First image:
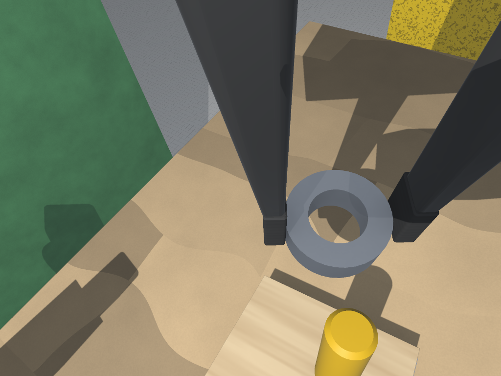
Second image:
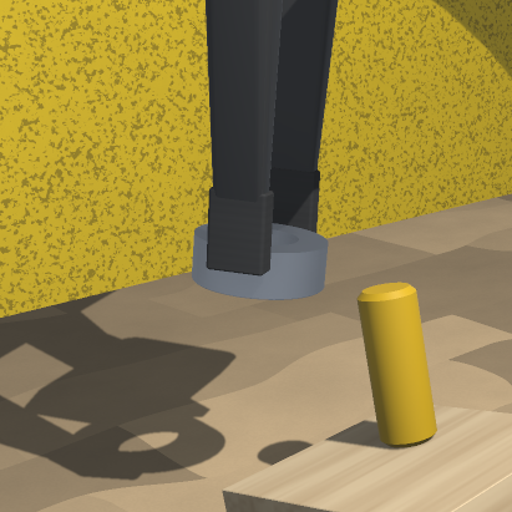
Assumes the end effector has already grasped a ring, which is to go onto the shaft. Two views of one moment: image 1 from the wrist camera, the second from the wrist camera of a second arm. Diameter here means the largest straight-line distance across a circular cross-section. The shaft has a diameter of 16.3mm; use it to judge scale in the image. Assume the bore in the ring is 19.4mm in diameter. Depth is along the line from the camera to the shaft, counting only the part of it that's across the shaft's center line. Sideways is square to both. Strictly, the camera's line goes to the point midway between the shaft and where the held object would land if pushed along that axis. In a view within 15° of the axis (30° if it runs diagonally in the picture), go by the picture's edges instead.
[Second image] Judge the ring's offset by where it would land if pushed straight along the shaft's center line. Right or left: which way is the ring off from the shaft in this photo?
It's off to the left.
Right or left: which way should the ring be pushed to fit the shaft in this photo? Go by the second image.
It should be pushed to the right.
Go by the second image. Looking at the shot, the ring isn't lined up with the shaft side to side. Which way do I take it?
Right
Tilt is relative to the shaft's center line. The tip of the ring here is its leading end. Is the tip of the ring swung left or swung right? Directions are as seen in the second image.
It's swung left.
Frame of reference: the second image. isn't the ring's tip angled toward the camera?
no
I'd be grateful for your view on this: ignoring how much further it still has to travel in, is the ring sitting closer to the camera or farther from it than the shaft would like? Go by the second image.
farther
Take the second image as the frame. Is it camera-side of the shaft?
No.
